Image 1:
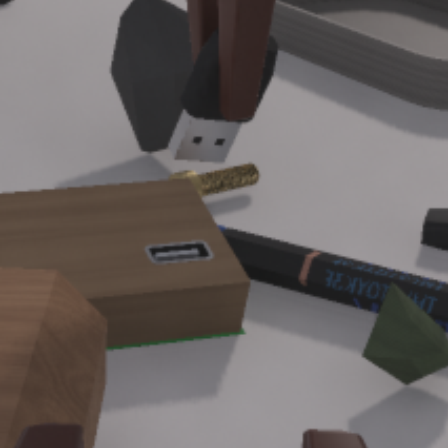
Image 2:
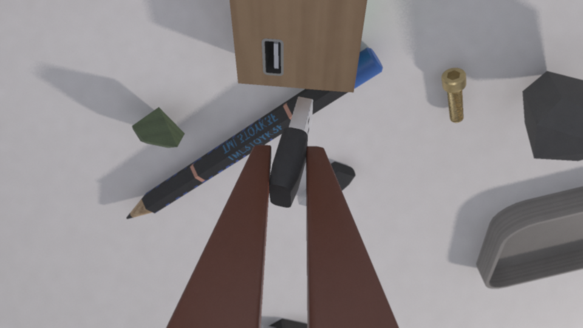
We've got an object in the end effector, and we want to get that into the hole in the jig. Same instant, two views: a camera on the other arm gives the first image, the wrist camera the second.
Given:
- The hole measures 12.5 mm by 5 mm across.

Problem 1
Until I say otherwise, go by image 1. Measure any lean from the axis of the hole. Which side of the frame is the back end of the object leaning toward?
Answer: Right
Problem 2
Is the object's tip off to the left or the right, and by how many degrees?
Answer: The left, 12°
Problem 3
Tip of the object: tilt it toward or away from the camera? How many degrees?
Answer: Toward, 3°
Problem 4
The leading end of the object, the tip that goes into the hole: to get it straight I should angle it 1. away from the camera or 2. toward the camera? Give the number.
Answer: 2
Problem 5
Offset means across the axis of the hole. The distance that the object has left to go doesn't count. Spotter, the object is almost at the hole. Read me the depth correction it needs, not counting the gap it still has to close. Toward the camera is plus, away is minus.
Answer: +13 mm
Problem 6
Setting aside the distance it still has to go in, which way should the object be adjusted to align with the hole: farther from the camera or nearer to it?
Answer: Nearer
